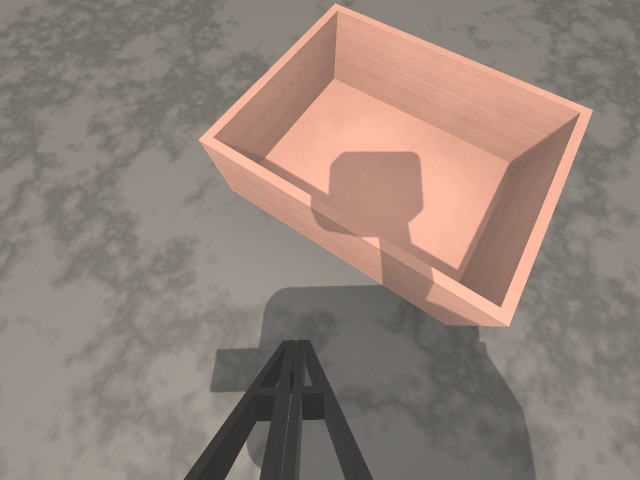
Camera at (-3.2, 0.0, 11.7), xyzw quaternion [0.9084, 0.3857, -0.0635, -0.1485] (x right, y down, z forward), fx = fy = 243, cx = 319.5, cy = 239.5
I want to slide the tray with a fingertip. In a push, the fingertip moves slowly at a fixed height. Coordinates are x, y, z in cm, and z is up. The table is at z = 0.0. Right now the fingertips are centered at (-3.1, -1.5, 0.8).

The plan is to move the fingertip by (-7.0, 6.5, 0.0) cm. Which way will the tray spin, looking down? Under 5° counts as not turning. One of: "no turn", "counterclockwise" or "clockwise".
clockwise

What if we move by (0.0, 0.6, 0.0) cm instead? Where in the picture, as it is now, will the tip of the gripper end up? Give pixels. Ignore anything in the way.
(307, 337)

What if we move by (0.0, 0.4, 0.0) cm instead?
(303, 342)
